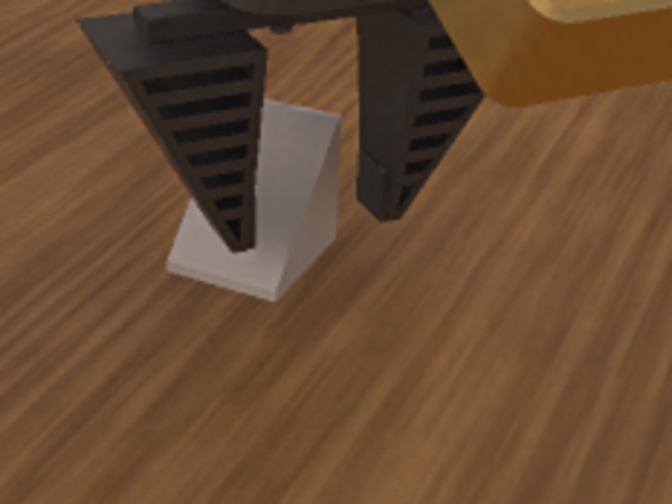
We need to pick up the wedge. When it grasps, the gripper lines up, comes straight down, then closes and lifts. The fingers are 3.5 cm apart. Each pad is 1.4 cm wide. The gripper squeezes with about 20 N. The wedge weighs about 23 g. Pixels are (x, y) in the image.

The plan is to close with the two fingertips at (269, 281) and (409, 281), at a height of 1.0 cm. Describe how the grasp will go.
The fingers miss it, and close on air.
